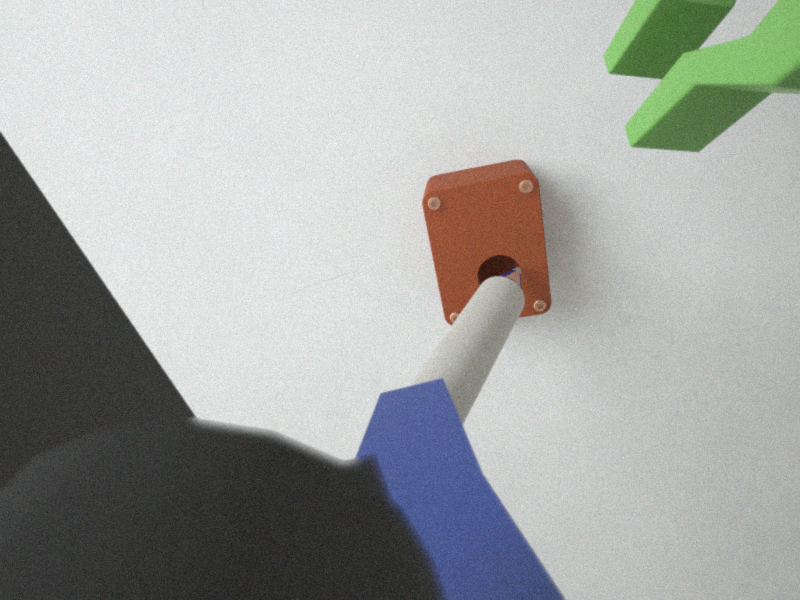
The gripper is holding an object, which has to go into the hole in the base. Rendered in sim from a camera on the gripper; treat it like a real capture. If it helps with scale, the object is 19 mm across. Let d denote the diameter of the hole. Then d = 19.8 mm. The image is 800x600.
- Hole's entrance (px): (499, 275)
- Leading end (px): (518, 269)
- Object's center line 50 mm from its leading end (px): (486, 322)
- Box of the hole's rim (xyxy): [477, 255, 521, 295]
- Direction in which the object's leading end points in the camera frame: [0.42, -0.44, 0.80]
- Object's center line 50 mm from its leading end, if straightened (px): (534, 319)
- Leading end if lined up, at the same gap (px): (499, 277)
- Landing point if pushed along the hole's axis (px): (518, 267)
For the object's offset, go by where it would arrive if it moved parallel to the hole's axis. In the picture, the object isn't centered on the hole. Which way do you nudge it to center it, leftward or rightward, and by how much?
Leftward, 8.8 mm
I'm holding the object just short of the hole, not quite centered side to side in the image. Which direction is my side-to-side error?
Rightward.
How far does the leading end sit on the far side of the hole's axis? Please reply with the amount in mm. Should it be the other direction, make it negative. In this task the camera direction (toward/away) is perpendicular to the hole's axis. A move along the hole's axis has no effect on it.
-1.7
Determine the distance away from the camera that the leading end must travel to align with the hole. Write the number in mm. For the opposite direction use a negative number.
1.7
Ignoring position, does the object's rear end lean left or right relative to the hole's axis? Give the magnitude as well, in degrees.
Left, 19.6°
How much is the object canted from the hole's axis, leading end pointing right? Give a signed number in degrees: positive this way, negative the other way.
19.6
